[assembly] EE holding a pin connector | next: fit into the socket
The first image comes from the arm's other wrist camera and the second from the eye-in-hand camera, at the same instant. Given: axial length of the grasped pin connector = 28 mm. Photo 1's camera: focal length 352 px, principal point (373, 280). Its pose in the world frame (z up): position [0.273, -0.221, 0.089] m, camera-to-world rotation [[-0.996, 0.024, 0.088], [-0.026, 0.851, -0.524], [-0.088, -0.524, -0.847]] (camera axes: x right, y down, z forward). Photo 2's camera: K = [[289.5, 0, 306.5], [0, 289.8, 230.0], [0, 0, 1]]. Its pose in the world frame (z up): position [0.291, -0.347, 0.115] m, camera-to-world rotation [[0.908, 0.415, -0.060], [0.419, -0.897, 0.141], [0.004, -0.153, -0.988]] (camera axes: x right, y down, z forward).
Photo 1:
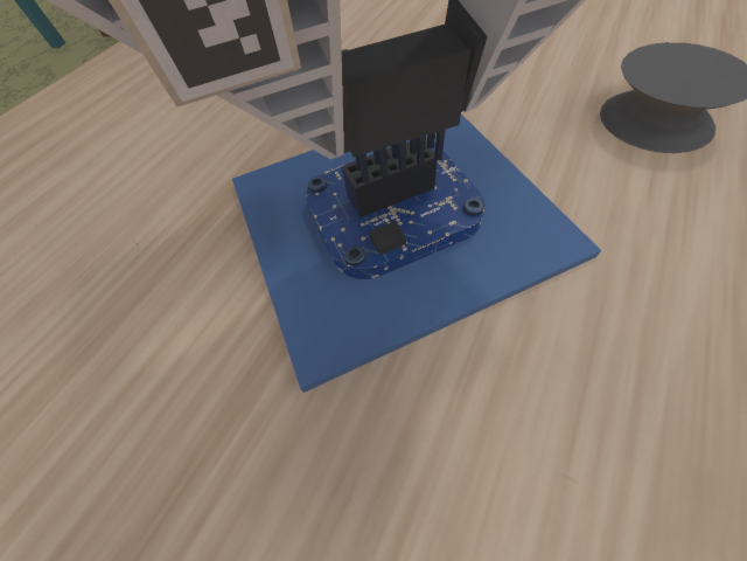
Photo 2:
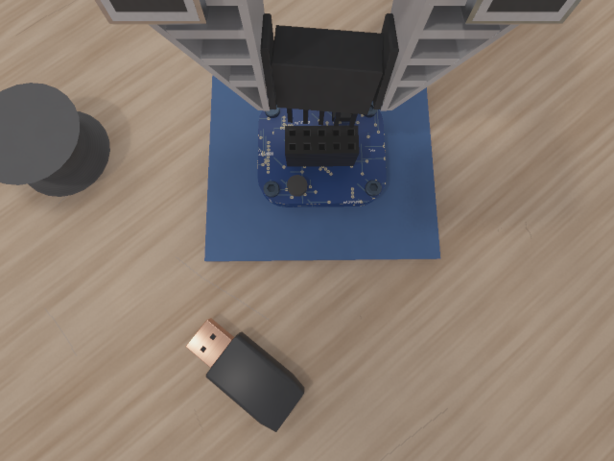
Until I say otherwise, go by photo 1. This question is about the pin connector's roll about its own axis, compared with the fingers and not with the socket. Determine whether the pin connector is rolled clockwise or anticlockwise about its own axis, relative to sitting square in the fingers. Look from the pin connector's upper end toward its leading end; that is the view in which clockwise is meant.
Clockwise
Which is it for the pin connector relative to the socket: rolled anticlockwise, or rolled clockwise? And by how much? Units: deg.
Clockwise, 5.3°
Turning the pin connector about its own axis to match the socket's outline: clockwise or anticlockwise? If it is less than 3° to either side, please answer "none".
Anticlockwise
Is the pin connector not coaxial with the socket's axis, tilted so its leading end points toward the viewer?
No
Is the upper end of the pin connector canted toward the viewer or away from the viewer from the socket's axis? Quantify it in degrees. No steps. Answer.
Toward, 2.1°
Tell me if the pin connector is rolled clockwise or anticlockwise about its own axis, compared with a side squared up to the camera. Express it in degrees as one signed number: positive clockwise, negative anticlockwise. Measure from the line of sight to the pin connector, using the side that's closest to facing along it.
-20.0
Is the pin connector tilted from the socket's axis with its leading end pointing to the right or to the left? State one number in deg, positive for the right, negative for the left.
-0.5
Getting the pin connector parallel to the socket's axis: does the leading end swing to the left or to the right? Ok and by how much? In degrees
Right, 0.5°
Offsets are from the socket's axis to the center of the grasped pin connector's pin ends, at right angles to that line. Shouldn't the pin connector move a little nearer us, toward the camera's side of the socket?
No
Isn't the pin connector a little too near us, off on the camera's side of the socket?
Yes
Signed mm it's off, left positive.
-2.8 mm
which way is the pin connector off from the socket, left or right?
right
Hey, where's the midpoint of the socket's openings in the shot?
(388, 161)
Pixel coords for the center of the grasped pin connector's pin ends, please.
(399, 163)
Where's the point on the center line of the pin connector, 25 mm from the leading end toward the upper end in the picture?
(397, 68)
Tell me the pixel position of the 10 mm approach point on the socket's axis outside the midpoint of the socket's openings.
(387, 130)
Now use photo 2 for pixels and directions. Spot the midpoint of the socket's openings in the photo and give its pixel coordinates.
(321, 139)
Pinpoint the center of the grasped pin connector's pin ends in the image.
(321, 116)
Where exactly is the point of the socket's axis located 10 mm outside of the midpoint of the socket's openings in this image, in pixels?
(323, 124)
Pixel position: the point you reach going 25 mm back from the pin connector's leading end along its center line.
(327, 58)
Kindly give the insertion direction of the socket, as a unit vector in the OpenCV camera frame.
[0.00, 0.15, 0.99]
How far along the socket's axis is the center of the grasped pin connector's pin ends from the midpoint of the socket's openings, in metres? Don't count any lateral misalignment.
0.0040 m
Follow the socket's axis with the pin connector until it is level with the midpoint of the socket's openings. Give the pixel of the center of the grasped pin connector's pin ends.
(320, 122)
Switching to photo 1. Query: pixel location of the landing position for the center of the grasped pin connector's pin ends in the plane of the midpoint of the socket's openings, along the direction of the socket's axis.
(399, 174)
